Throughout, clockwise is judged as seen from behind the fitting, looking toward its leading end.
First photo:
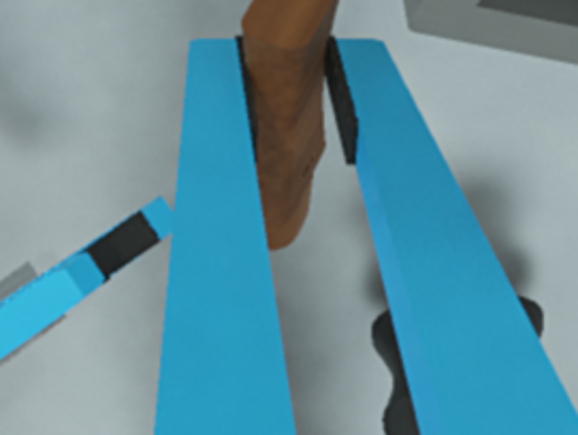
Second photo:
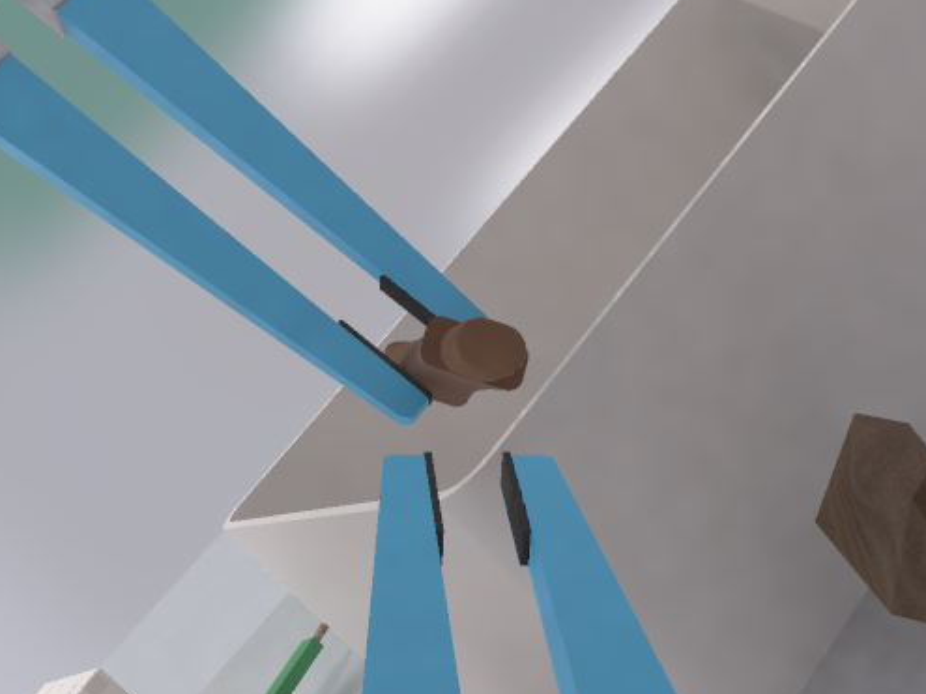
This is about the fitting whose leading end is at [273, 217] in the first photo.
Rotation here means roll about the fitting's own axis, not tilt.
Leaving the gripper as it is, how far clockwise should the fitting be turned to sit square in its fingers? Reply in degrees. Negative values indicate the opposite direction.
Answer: -26
